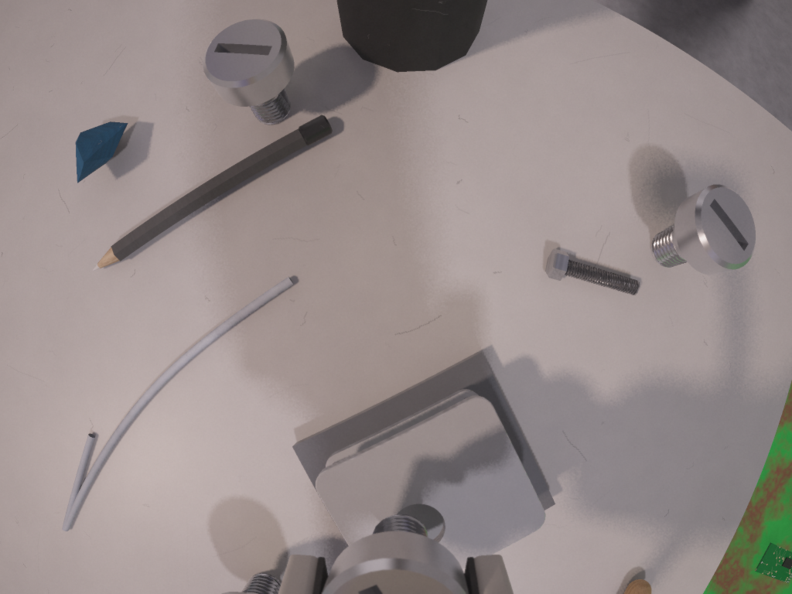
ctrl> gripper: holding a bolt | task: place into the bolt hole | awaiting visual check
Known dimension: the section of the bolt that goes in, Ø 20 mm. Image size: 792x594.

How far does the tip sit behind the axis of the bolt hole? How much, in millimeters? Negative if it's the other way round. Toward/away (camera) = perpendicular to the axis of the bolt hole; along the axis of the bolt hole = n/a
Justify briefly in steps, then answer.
Tip at (400, 537), bolt hole at (418, 528)
Gap along the axis ≈ 12.5 mm
Pushed straight in, it lands at (400, 524)
Its miss has a component of 4.8 px toward the viewer
Scale that way ≈ 2.34 px/mm
Offset = 4.8 / 2.34 = 2.1 mm
So: -2.1
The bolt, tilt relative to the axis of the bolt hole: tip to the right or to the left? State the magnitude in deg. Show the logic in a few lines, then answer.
Tip at (400, 537)
30 mm back along its center line: (397, 578)
If it were straight, that would be at (401, 578)
The difference has a component of 3.9 px to the left
At about 3.48 px/mm, that's 3.9 / 3.48 = 1.1 mm
Its tail end leans asin(1.1 / 30) = 2° that way, so its tip points to the right
So: right, 2°
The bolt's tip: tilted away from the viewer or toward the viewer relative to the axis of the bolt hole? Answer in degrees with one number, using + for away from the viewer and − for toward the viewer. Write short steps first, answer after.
If it were straight, the bolt would be seen about 25° from end-on
It's seen about 25° from end-on
Its tail end leans 25 - 25 = 0°
So: 0
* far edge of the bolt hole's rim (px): (420, 551)
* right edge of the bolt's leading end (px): (426, 536)
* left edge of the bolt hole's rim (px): (391, 530)
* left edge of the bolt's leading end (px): (374, 539)
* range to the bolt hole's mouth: 17.7 cm
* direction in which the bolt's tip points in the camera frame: [0.04, 0.10, 0.99]
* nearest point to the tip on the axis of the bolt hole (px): (420, 541)
